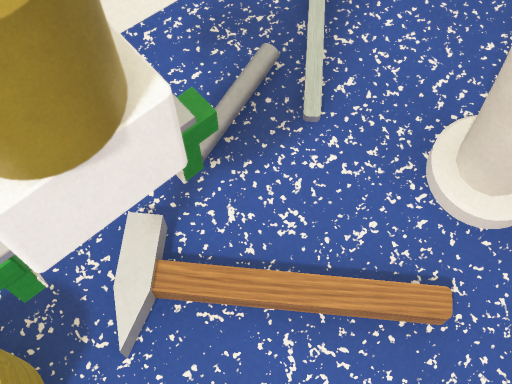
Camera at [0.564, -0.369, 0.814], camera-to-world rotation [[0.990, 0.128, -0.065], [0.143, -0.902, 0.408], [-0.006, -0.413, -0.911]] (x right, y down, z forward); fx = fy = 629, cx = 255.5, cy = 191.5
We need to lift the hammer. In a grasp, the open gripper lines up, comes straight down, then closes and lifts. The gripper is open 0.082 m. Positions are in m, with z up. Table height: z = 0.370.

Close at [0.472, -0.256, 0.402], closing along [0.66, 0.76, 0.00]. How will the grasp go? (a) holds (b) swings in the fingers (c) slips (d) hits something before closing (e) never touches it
e
